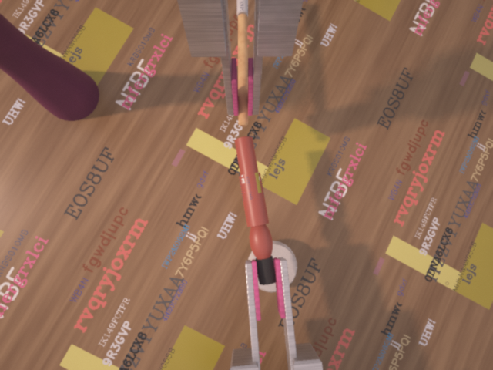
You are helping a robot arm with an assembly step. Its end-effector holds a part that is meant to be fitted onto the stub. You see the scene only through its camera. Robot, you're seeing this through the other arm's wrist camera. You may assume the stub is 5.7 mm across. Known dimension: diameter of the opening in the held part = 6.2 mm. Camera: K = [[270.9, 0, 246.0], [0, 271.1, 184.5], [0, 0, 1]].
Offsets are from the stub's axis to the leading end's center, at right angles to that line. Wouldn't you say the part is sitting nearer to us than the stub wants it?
No
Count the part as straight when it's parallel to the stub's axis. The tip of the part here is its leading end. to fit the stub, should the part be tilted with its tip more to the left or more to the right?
right
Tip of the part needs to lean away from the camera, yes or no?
Yes
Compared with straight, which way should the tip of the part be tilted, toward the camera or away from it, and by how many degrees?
Away from the camera, 2°
